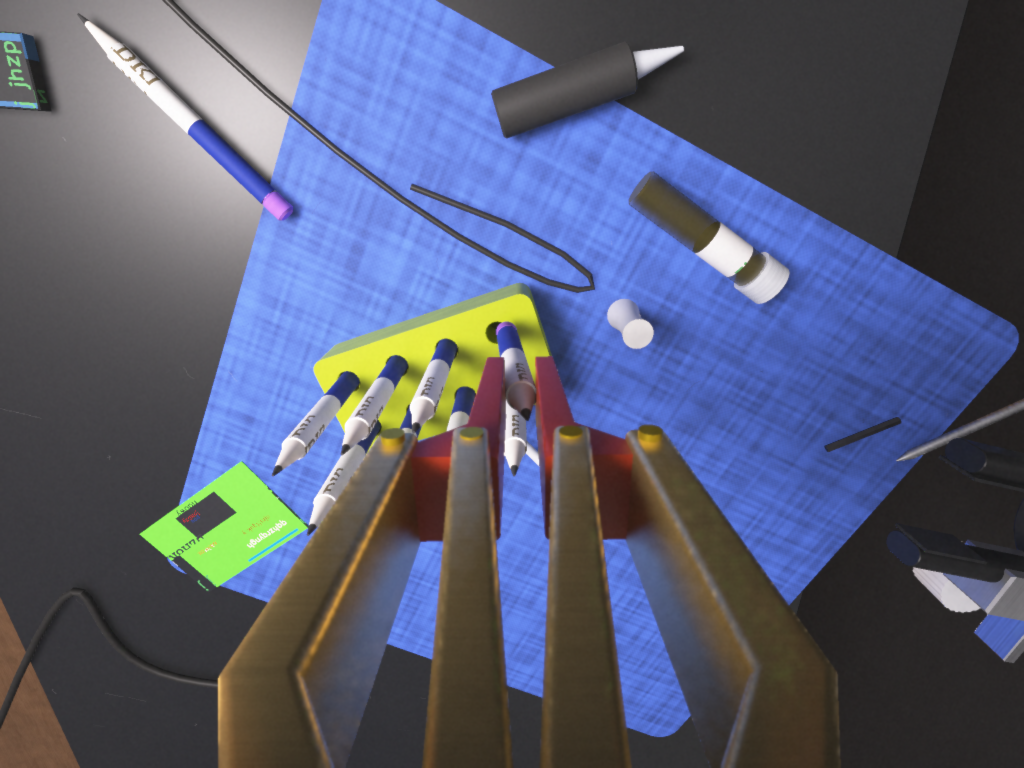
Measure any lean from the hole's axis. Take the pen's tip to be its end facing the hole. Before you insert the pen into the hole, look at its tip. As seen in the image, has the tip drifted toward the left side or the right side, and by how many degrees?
The left side, 3 degrees

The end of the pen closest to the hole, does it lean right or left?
It leans left.

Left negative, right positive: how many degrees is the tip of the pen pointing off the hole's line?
-3°

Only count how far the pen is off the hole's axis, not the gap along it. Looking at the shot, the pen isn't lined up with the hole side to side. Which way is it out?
Right

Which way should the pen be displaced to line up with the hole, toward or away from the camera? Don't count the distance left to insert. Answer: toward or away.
away

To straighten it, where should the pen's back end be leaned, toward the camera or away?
It should be leaned away from the camera.

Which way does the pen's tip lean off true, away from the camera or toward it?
Away

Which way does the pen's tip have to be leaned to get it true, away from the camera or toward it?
Toward
